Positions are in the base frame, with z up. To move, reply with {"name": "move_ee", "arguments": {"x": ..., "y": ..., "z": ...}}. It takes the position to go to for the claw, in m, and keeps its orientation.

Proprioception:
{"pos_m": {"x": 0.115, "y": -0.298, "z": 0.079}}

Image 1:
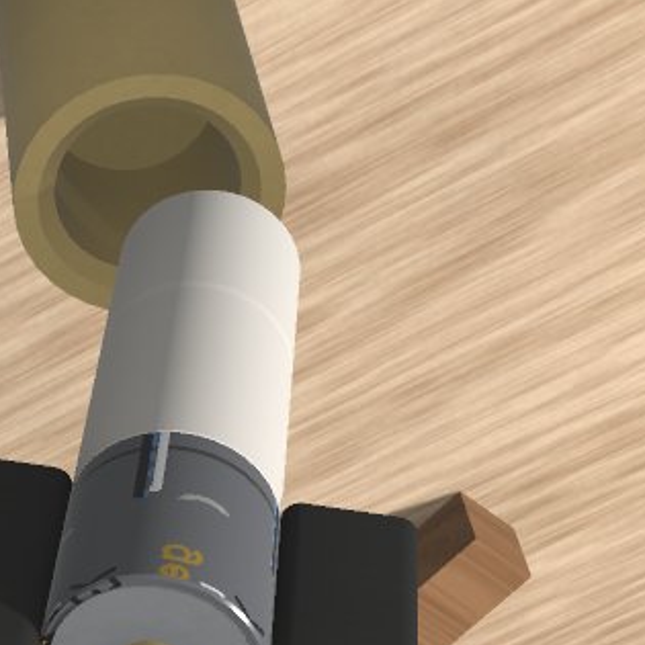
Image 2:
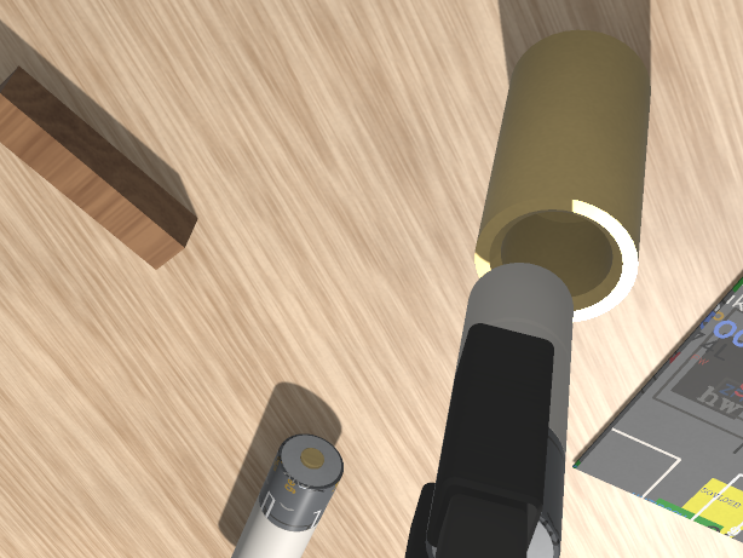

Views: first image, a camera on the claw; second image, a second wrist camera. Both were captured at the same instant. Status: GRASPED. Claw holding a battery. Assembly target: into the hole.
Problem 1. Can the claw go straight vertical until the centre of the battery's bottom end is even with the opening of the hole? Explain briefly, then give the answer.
Now at {"x": 0.115, "y": -0.298, "z": 0.079}
Move by {"x": 0.000, "y": 0.000, "z": -0.005}
x: 0.115 + 0.000 = 0.115
y: -0.298 + 0.000 = -0.298
z: 0.079 - 0.005 = 0.074
So: {"name": "move_ee", "arguments": {"x": 0.115, "y": -0.298, "z": 0.074}}

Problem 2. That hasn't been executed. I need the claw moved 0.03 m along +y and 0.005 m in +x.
{"name": "move_ee", "arguments": {"x": 0.120, "y": -0.268, "z": 0.079}}
